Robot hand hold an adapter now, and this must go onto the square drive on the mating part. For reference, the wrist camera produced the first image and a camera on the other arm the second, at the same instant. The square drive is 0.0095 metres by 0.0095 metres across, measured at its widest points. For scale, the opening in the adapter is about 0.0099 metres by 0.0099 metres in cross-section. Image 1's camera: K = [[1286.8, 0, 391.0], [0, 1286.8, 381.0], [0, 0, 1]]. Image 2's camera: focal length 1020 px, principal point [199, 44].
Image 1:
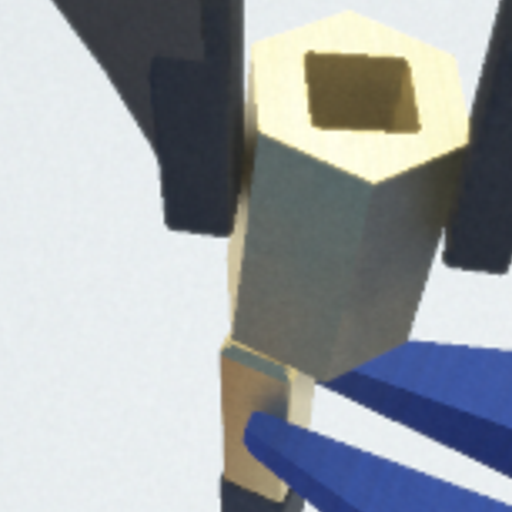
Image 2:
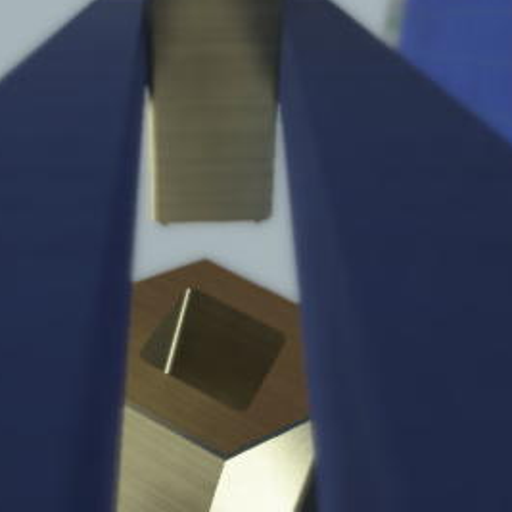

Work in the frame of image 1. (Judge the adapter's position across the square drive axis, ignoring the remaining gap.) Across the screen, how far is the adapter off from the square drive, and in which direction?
4.7 mm to the right
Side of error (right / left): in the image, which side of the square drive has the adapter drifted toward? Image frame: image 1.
Right
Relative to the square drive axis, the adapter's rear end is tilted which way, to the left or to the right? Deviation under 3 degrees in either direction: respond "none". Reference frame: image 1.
right
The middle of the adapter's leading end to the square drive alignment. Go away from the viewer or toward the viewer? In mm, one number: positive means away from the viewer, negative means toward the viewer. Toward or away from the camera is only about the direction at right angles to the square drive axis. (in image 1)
2.1
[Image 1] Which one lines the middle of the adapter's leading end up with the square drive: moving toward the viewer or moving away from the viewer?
away
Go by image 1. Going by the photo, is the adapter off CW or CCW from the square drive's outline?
It's off 28° CCW.
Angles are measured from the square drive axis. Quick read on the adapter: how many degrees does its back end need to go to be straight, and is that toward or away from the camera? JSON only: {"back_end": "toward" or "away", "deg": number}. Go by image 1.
{"back_end": "toward", "deg": 10}
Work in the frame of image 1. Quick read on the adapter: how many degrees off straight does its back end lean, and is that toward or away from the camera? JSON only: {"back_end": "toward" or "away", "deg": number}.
{"back_end": "away", "deg": 10}
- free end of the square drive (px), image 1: [271, 331]
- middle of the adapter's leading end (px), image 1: [316, 301]
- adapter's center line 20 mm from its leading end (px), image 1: [343, 172]
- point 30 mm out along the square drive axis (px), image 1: [278, 189]
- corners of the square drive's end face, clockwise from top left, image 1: [255, 291], [316, 317], [288, 372], [226, 345]
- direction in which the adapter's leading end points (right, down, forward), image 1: [-0.18, 0.56, 0.81]
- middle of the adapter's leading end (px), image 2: [215, 346]
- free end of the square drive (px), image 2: [209, 194]
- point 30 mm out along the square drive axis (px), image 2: [207, 431]
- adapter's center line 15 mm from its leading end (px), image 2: [182, 458]
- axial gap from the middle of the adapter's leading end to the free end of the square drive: 12.2 mm
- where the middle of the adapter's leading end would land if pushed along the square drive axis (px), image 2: [216, 237]
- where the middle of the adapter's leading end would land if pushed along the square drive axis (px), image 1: [310, 351]
